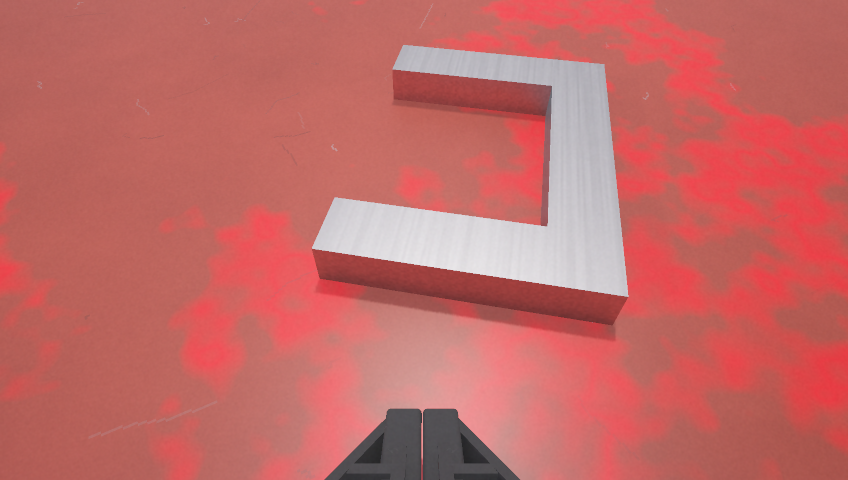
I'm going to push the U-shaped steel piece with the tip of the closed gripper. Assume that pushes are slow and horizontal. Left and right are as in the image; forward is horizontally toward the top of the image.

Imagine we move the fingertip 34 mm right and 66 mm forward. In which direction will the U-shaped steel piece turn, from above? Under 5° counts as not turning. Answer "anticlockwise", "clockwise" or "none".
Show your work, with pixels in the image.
The push goes from (422, 439) to (543, 195).
In the image, it goes mostly up.
The center of mass is at (512, 157).
The push's line passes right of the center of mass.
Pushing up, right of the center of mass, turns it counterclockwise.
Answer: anticlockwise

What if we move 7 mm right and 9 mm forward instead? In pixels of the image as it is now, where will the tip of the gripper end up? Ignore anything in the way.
(456, 393)

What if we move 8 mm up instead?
(422, 423)
